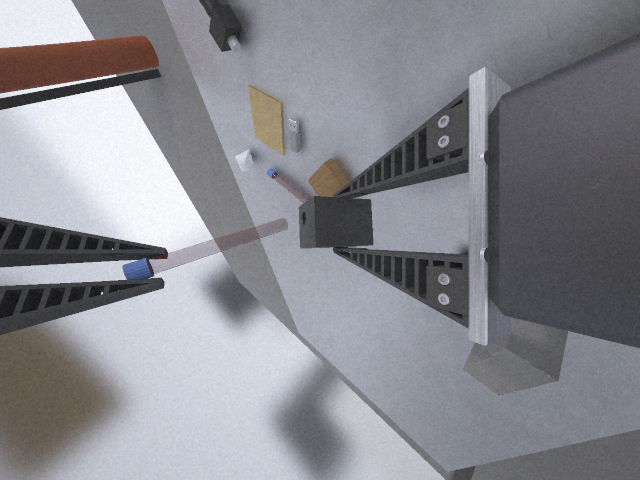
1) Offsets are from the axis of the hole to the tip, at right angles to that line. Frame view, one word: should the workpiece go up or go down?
up

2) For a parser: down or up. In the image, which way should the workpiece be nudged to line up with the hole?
up

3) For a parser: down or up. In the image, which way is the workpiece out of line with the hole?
down

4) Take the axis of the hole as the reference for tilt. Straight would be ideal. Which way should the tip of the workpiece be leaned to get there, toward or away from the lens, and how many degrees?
Toward the lens, 9°

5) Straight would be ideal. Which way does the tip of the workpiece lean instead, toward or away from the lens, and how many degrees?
Away from the lens, 9°

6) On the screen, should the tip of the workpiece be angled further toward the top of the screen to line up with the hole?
No

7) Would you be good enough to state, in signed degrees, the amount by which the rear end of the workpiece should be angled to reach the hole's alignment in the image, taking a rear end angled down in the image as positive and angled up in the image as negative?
-17°
